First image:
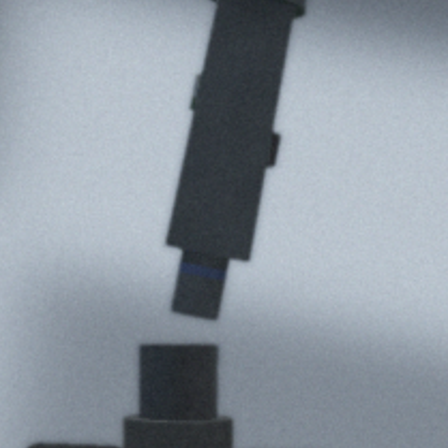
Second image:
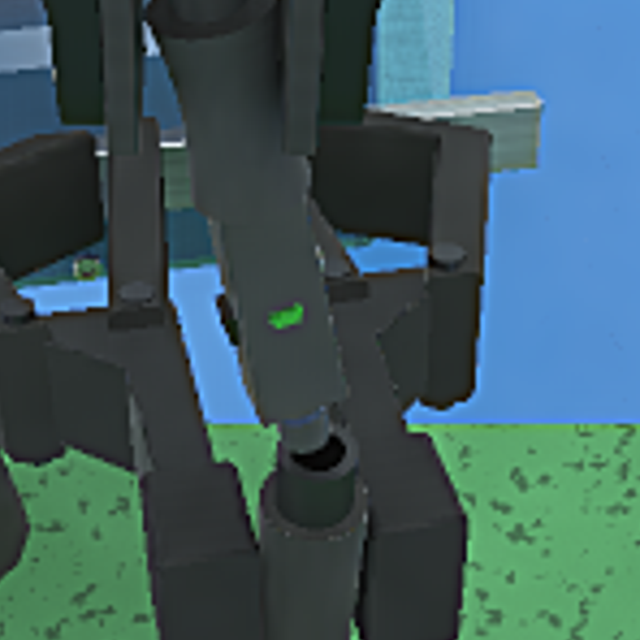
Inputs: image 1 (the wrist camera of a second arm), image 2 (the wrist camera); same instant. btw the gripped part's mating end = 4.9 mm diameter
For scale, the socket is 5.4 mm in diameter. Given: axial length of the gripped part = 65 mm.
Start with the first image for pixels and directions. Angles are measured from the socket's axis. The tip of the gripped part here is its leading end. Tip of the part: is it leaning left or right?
Left.
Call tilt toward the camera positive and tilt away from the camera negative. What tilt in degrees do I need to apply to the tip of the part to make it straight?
+2°
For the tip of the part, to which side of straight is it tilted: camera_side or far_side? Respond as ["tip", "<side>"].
["tip", "far_side"]
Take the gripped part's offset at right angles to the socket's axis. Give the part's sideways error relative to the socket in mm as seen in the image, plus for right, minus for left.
+1 mm
